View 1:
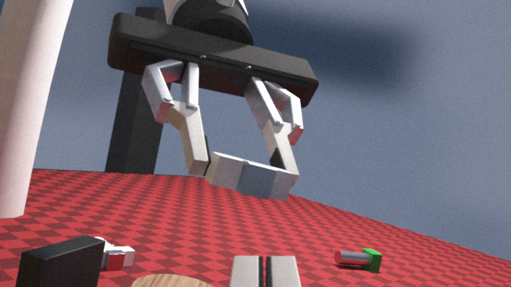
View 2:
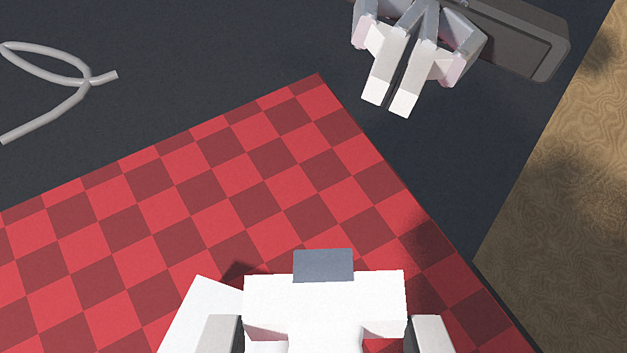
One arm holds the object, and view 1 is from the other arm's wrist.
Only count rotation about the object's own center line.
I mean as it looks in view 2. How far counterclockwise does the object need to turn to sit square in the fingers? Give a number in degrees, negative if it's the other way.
-5
